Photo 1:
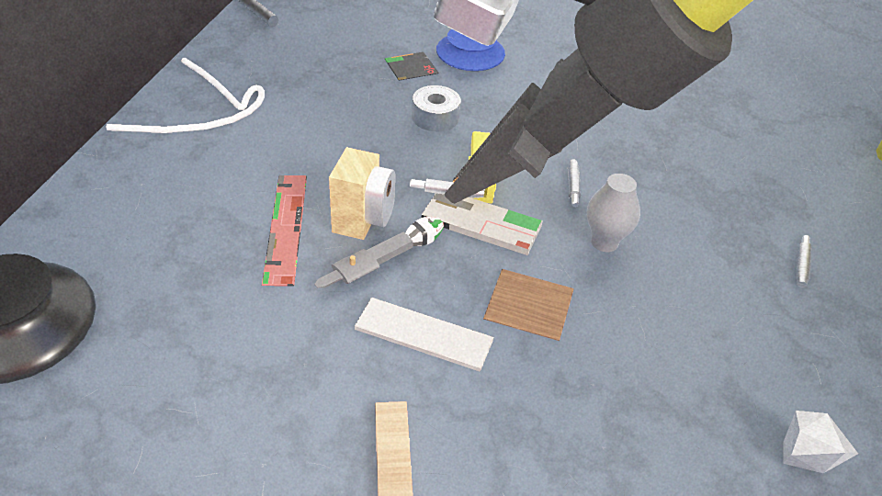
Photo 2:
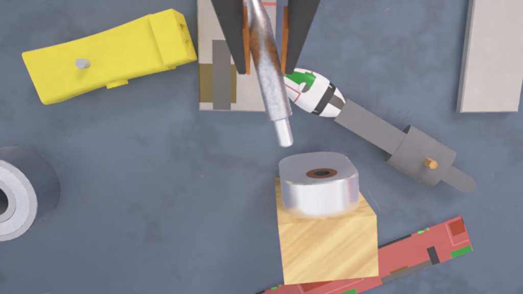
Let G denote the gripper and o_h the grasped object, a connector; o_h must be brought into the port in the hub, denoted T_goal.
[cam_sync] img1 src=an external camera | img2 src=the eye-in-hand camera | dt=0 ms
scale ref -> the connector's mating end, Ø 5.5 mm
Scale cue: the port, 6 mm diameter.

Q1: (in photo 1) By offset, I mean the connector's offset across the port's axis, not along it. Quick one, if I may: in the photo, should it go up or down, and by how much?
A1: Down, 6.8 mm
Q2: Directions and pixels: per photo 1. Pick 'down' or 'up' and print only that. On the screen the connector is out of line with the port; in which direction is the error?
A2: up
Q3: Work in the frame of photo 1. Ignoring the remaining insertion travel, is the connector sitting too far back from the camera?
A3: Yes.
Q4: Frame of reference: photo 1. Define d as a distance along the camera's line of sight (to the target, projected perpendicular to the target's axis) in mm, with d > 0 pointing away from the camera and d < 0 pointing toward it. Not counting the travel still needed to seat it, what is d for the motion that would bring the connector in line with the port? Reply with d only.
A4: -9.9
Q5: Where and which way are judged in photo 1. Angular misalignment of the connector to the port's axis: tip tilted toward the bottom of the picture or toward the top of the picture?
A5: Down
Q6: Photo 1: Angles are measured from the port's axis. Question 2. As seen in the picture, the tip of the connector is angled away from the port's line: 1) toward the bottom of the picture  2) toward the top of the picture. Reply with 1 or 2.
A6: 1
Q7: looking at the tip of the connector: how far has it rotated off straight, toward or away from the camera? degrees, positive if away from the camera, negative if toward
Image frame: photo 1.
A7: -6.2°
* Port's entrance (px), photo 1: (388, 188)
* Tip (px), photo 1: (410, 183)
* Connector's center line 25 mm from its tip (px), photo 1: (445, 187)
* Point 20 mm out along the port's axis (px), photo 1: (416, 194)
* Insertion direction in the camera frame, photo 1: [-0.96, -0.22, 0.14]
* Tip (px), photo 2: (286, 145)
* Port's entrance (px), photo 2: (321, 173)
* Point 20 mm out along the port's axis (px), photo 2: (317, 120)
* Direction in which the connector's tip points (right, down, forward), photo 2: [0.24, 0.94, 0.22]
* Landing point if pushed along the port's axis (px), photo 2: (289, 175)
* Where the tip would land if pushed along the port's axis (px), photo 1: (394, 179)
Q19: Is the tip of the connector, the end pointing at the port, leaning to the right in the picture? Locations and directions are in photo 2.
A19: Yes
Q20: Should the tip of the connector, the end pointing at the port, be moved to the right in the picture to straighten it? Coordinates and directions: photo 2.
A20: No
